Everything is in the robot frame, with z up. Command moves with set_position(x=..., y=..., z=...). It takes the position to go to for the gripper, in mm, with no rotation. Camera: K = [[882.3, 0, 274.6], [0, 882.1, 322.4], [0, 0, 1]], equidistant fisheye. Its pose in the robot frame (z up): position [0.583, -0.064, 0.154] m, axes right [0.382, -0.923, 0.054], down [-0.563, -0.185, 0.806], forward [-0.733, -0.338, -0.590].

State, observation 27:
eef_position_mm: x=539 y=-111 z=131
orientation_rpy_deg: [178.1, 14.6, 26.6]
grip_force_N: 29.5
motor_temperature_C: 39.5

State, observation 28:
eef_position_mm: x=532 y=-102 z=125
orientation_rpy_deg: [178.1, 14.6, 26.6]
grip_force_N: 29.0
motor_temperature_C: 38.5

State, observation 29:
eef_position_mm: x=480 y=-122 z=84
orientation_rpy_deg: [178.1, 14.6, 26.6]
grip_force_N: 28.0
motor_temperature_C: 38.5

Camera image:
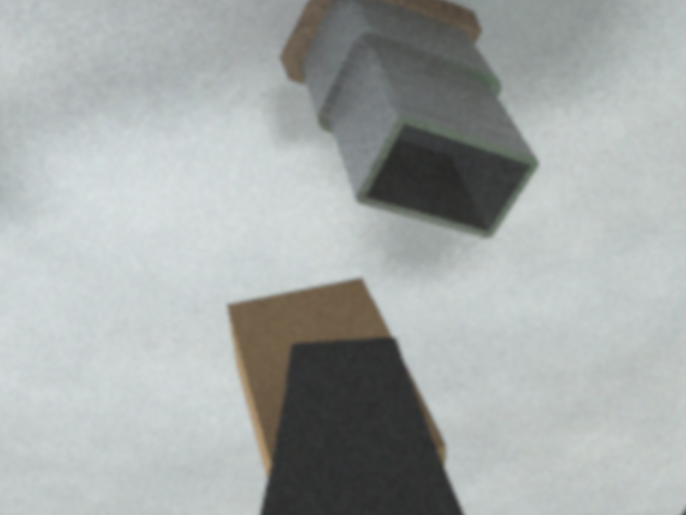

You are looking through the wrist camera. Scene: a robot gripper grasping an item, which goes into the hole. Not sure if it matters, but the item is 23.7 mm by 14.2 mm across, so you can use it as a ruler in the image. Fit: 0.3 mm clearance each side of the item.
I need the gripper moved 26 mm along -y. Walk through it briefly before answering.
Now at x=480 y=-122 z=84
Move by x=0 y=-26 z=0
x: 480 + 0 = 480
y: -122 - 26 = -148
z: 84 + 0 = 84
=> set_position(x=480, y=-148, z=84)
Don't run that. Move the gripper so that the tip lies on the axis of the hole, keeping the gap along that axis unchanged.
set_position(x=513, y=-135, z=78)
